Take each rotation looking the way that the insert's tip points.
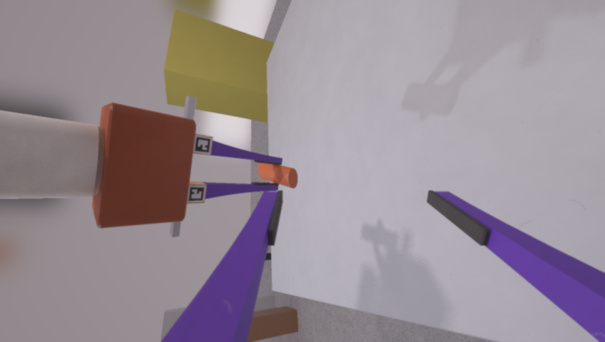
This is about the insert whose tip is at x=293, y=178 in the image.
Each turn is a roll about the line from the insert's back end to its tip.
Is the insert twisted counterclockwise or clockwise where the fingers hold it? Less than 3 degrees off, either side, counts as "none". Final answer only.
clockwise
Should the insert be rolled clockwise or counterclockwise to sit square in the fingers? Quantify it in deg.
counterclockwise, 18 degrees
